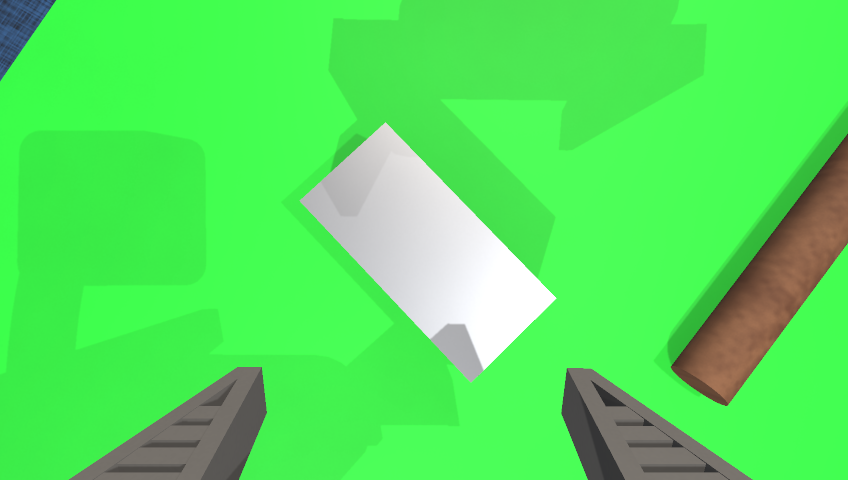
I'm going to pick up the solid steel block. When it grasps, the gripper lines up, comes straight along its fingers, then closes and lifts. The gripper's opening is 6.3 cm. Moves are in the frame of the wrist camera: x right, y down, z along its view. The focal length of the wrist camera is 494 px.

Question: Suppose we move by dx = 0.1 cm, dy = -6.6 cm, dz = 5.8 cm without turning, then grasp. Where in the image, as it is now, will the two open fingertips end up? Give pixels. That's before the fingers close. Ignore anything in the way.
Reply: [325, 134] and [517, 136]

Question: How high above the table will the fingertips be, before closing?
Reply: 3.5 cm

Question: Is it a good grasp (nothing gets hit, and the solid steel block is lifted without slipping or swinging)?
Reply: No

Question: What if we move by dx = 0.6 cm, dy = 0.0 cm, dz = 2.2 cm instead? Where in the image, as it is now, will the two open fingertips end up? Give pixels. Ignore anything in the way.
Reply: [318, 363] and [564, 364]

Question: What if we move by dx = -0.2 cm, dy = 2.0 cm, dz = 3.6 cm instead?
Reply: [298, 424] and [520, 424]
